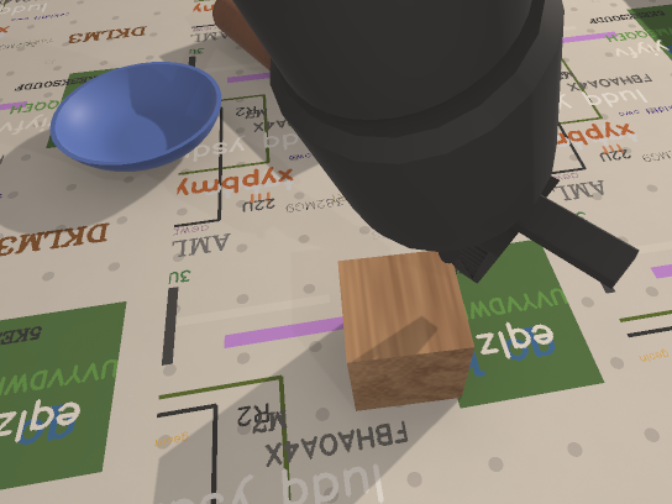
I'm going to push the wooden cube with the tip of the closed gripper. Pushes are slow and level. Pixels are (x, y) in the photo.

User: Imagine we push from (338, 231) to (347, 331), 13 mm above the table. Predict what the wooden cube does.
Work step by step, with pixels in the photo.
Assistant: In the photo, it goes mostly down.
The center of mass is at (401, 331). Projected to the push's height, it's at (401, 344).
The push's line passes left of the center of mass.
Pushing down, left of the center of mass, turns it counterclockwise.
Answer: It slides, and turns counterclockwise by about 40° (seen from above).
